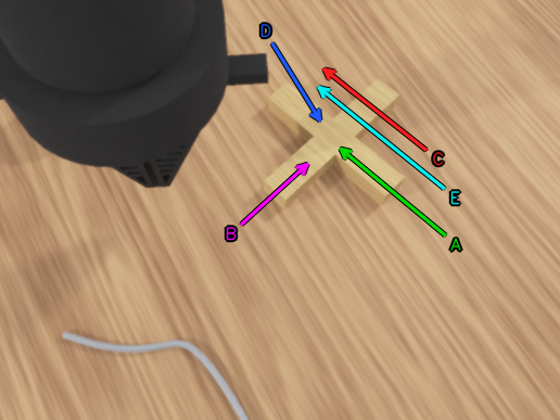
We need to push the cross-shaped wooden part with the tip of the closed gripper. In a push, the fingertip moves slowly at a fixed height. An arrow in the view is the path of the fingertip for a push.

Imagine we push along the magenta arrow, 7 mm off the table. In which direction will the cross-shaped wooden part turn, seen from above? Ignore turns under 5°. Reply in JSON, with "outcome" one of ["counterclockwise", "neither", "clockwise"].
{"outcome": "neither"}
